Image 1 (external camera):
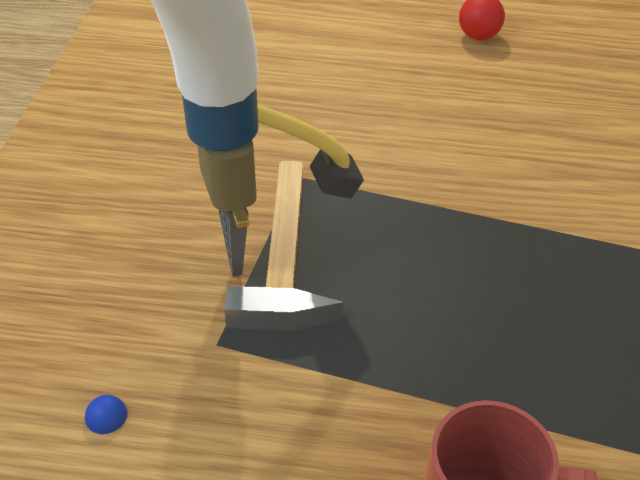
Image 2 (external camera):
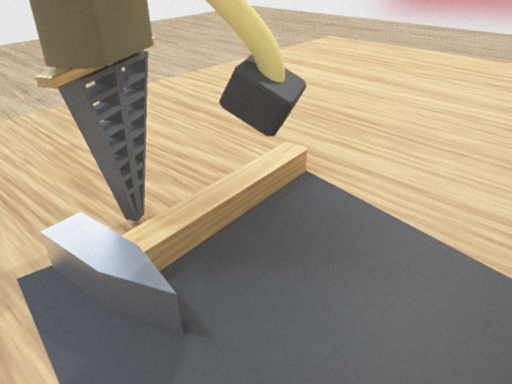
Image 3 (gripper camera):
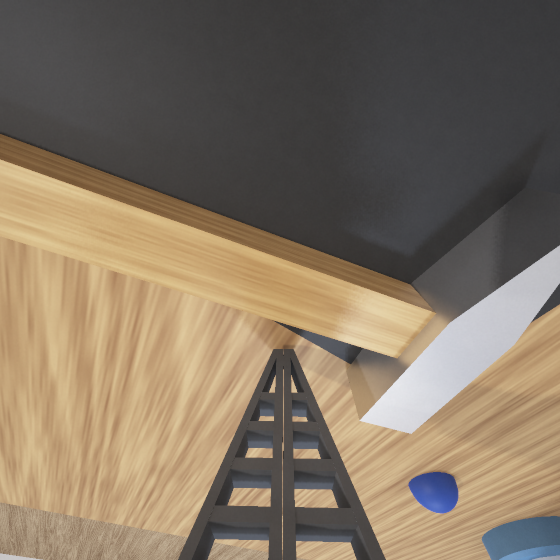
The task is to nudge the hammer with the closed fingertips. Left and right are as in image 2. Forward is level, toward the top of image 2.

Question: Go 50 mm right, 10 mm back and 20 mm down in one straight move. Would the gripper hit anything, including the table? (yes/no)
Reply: yes
